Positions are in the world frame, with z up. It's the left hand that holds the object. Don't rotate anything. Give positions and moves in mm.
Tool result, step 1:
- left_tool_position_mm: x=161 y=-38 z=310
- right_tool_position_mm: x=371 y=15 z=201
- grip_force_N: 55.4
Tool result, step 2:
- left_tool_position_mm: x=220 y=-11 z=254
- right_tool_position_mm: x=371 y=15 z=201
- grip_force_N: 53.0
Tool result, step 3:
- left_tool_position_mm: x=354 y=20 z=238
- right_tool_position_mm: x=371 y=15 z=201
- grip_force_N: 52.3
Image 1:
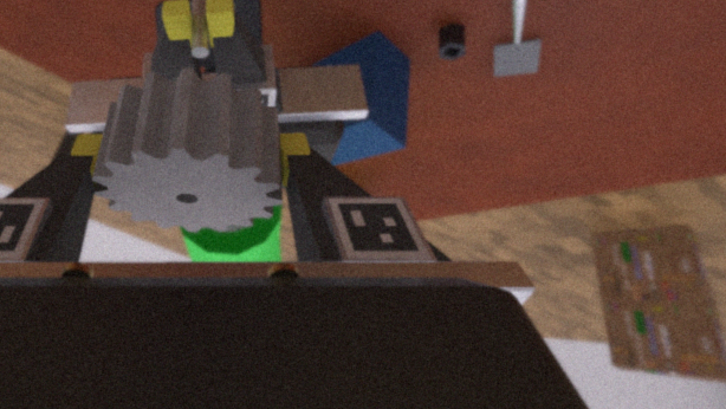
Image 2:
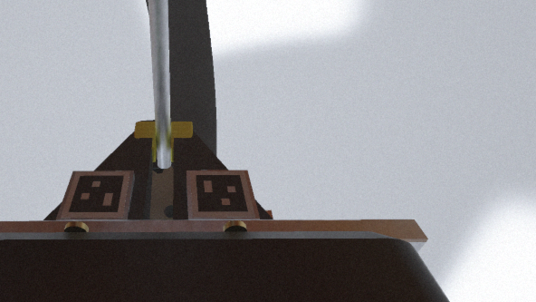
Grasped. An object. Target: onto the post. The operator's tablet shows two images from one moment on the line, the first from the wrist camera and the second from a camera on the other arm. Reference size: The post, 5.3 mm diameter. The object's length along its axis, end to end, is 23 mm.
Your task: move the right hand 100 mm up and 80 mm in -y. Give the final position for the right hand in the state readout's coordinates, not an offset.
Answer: x=371 y=-65 z=301
